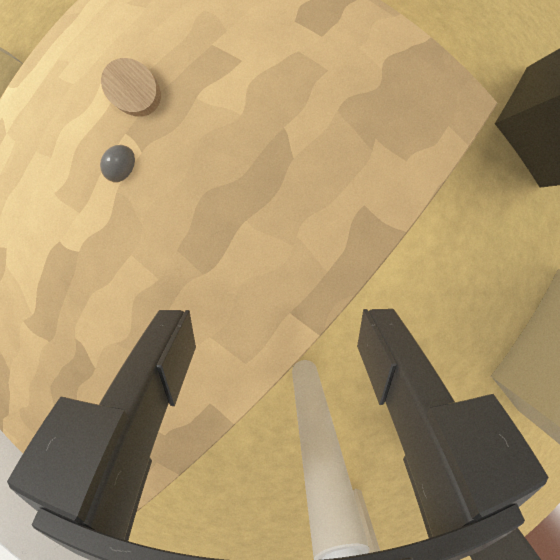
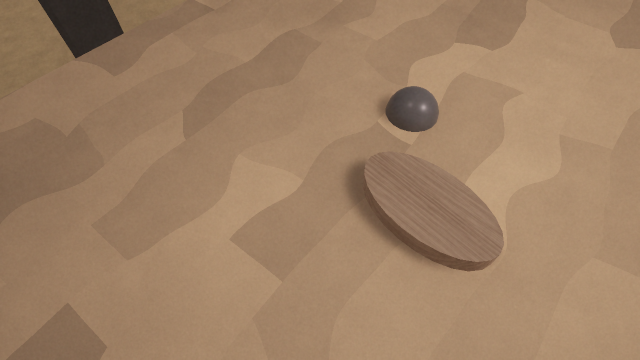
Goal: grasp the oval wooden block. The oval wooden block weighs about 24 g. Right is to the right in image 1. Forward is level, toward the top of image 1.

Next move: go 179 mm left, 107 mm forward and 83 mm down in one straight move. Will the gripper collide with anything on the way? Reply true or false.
false
